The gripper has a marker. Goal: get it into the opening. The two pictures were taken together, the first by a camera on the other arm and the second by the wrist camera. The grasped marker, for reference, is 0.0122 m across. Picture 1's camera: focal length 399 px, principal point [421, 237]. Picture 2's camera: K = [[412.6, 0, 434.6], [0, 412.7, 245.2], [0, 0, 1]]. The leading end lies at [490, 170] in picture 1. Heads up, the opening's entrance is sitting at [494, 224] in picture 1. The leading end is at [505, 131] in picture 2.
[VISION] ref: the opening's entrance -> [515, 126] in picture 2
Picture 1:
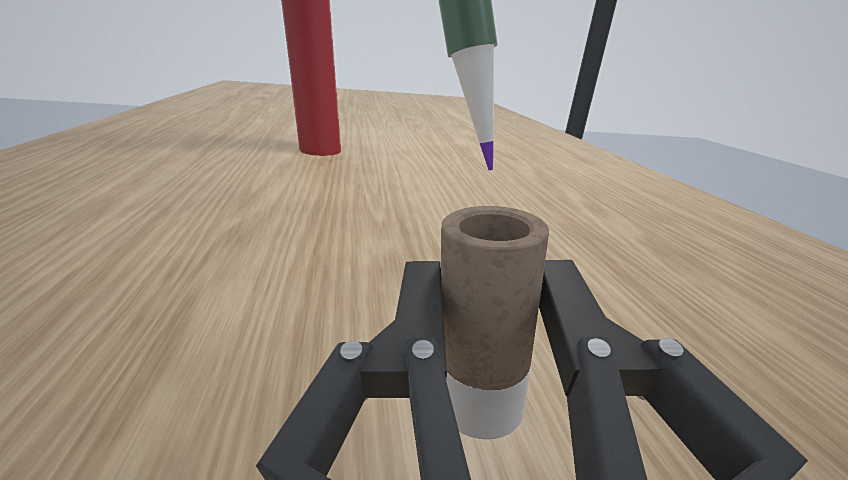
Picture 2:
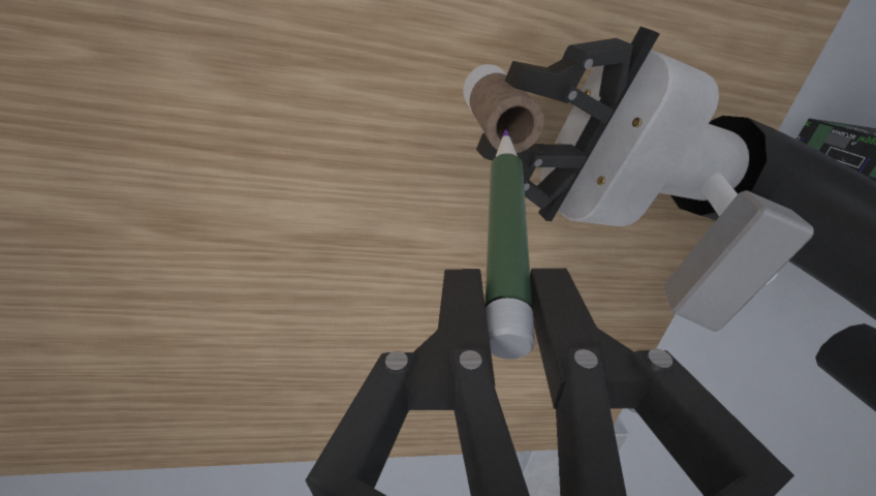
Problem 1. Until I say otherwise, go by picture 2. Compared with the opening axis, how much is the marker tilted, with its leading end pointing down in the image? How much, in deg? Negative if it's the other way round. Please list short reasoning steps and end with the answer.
Leading end at [505, 131]
50 mm back along its center line: [506, 199]
If it were straight, that would be at [544, 185]
The difference has a component of 14.9 px down in the image
At about 2.64 px/mm, that's 14.9 / 2.64 = 5.6 mm
Its tail end leans asin(5.6 / 50) = 6° that way, so its leading end points up in the image
So: -6

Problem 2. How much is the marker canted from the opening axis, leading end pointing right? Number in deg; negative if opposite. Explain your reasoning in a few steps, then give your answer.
Leading end at [505, 131]
50 mm back along its center line: [506, 199]
If it were straight, that would be at [544, 185]
The difference has a component of 33.9 px left
At about 2.88 px/mm, that's 33.9 / 2.88 = 11.8 mm
Its tail end leans asin(11.8 / 50) = 14° that way, so its leading end points right
So: +14

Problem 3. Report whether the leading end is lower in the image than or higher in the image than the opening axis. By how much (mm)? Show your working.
Leading end at [505, 131], opening at [515, 126]
Gap along the axis ≈ 11.7 mm
Pushed straight in, it lands at [499, 122]
Its miss has a component of 5.2 px up in the image
Scale that way ≈ 2.16 px/mm
Offset = 5.2 / 2.16 = 2.4 mm
So: higher, 2.4 mm
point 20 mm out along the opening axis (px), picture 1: [500, 145]
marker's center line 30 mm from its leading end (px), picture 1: [471, 47]
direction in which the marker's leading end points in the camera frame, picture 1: [0.19, 0.95, 0.25]
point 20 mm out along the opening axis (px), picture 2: [528, 143]
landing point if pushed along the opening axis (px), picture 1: [488, 212]

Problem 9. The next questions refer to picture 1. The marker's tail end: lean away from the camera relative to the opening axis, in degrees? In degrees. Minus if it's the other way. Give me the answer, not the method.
+9

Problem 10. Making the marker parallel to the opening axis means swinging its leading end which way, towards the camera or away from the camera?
away
